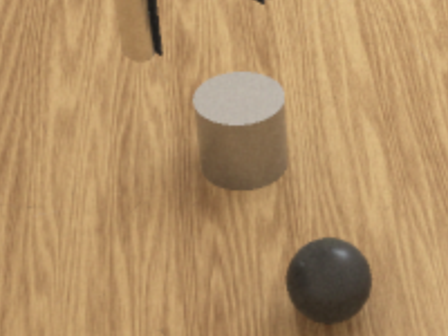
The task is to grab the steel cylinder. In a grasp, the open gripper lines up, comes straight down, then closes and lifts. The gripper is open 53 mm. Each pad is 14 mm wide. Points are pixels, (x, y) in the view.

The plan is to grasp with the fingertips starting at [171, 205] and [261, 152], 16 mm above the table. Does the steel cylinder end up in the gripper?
No.
